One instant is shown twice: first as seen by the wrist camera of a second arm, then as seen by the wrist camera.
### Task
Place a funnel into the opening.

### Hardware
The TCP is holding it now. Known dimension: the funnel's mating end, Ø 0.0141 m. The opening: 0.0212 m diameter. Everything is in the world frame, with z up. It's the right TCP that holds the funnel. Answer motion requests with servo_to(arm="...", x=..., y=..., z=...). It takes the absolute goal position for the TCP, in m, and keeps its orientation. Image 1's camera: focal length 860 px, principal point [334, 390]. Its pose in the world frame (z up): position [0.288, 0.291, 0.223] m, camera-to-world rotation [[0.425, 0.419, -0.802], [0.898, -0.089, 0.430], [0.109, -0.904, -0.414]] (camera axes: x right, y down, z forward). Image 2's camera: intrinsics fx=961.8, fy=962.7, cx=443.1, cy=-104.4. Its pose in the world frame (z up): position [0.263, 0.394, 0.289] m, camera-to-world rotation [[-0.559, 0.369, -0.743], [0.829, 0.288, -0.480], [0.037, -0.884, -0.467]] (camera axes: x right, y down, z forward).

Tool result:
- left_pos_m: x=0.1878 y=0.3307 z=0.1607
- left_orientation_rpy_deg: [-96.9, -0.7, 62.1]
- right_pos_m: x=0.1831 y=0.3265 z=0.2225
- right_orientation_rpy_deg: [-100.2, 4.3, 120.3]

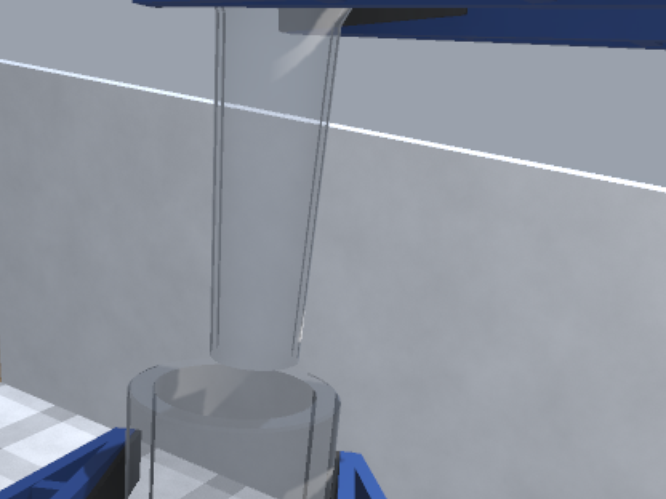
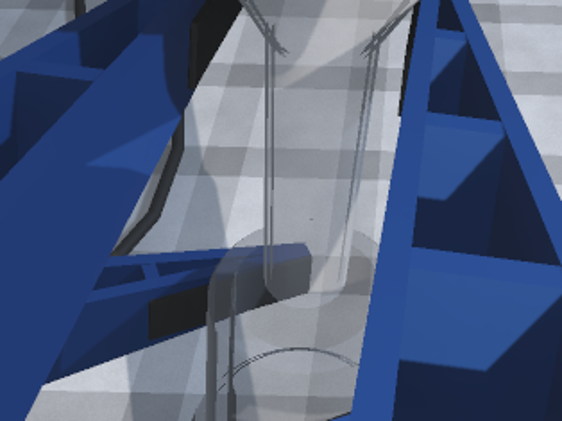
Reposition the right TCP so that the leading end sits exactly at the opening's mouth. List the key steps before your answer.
Now at x=0.1831 y=0.3265 z=0.2225
Move by x=-0.0018 y=-0.0015 z=-0.0053
x: 0.1831 - 0.0018 = 0.1813
y: 0.3265 - 0.0015 = 0.3250
z: 0.2225 - 0.0053 = 0.2172
So: servo_to(arm="right", x=0.1813, y=0.3250, z=0.2172)
